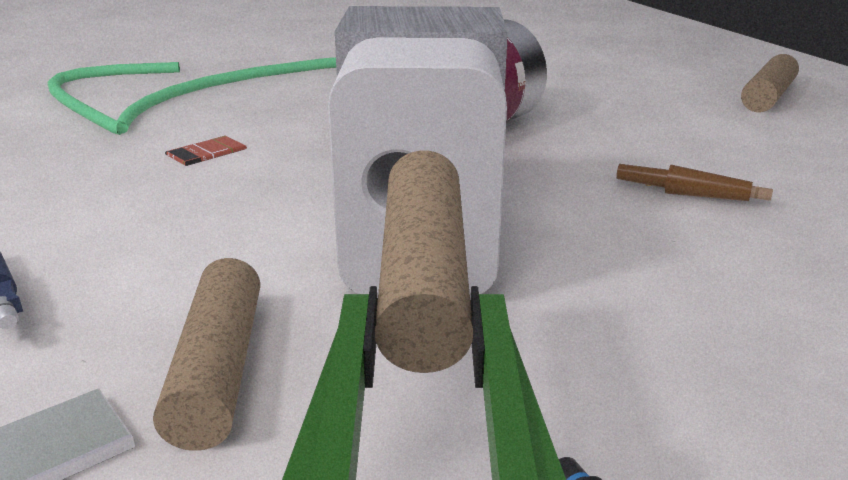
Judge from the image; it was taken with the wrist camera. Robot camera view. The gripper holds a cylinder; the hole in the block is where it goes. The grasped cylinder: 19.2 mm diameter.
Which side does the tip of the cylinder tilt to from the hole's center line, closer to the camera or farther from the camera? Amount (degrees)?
3° closer
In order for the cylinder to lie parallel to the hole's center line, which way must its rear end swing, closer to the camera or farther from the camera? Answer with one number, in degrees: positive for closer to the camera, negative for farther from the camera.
+3
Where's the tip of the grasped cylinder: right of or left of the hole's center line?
Right
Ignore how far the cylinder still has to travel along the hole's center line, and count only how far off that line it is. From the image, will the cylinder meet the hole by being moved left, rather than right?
Yes
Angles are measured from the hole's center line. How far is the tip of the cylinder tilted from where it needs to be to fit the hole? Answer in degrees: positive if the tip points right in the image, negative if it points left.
-2°
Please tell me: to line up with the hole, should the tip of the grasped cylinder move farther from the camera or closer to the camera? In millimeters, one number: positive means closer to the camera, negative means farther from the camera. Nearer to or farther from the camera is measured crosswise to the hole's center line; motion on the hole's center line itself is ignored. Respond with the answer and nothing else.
-13
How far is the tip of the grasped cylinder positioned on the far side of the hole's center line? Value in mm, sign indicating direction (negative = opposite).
-13
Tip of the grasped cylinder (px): [424, 183]
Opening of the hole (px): [398, 184]
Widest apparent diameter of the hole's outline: 65 px
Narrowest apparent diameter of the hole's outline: 59 px
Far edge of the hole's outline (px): [395, 212]
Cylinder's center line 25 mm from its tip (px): [424, 228]
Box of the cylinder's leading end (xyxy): [388, 150, 459, 214]
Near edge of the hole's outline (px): [401, 153]
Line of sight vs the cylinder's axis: 26°
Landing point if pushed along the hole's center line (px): [426, 147]
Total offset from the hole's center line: 15 mm
